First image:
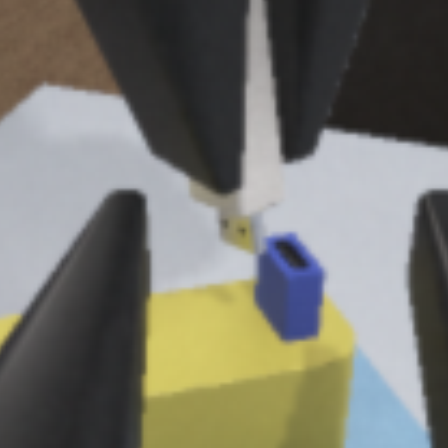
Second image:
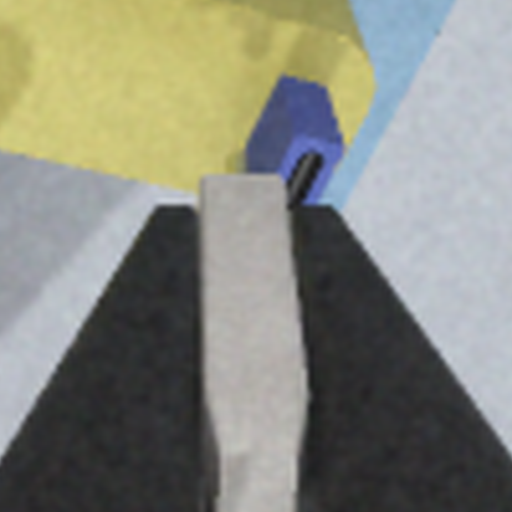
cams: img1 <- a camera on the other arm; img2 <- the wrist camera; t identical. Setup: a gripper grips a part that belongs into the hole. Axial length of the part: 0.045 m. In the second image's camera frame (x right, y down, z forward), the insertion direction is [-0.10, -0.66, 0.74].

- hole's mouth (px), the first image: (290, 254)
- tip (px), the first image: (243, 245)
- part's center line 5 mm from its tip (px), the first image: (239, 212)
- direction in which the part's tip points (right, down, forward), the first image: [0.12, 0.89, 0.44]
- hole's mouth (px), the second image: (299, 184)
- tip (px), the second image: (237, 185)
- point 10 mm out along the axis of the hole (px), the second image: (316, 248)
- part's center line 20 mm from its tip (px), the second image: (245, 303)
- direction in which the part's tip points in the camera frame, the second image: [0.00, -0.56, 0.83]
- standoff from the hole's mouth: 3 mm
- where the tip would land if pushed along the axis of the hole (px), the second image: (234, 169)
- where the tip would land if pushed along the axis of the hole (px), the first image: (242, 262)
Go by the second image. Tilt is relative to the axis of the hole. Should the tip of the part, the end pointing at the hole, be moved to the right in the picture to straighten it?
No
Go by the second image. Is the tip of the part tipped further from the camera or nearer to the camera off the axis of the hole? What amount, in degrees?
8.8° further
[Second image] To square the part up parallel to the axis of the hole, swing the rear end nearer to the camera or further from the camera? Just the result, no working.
further
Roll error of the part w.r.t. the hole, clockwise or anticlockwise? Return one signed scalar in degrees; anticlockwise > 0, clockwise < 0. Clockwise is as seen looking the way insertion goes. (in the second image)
+19.9
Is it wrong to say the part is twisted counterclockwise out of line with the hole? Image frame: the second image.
No
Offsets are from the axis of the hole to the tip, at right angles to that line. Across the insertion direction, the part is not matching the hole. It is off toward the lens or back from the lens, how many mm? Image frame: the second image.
Toward the lens, 4 mm.
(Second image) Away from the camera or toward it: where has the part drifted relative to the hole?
Toward it
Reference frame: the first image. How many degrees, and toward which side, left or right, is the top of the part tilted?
9.4 degrees, left
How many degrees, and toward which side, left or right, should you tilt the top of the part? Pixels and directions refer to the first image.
9.4 degrees, right
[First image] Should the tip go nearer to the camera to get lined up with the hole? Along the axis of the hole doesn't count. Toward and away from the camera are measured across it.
no
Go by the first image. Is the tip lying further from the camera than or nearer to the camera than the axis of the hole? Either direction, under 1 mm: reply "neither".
nearer
